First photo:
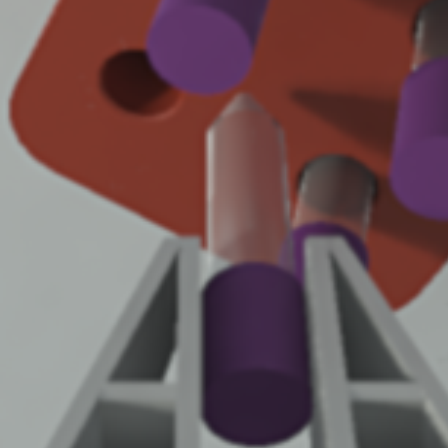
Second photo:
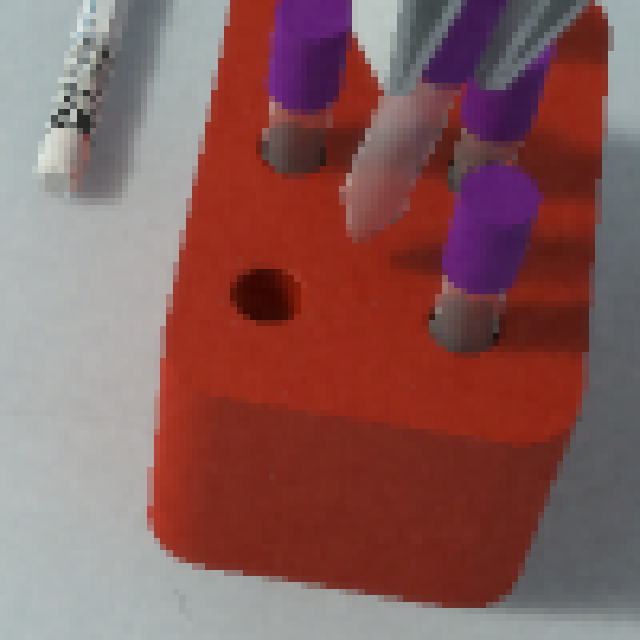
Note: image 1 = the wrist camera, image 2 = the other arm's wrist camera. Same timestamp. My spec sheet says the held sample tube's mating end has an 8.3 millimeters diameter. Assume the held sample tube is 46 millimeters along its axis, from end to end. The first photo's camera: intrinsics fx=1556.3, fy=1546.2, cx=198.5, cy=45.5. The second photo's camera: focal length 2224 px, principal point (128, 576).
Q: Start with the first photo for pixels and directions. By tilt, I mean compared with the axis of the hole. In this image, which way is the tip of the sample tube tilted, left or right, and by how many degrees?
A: Left, 10 degrees

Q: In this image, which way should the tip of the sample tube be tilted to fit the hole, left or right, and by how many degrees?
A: Right, 10 degrees

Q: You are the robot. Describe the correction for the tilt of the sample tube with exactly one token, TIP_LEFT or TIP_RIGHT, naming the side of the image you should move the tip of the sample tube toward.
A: TIP_RIGHT

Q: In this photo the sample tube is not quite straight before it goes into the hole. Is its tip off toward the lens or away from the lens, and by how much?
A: Away from the lens, 3°

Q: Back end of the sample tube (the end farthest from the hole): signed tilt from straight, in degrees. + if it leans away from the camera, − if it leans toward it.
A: -3°

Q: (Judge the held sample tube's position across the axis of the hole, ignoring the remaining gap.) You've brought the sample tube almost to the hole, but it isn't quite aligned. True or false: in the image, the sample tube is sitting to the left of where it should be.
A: False

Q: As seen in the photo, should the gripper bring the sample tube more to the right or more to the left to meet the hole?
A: It should bring it more to the left.

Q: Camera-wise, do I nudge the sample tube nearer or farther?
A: farther

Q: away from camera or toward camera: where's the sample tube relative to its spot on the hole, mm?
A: toward camera, 6 mm

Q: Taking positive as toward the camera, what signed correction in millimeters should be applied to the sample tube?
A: -6 mm
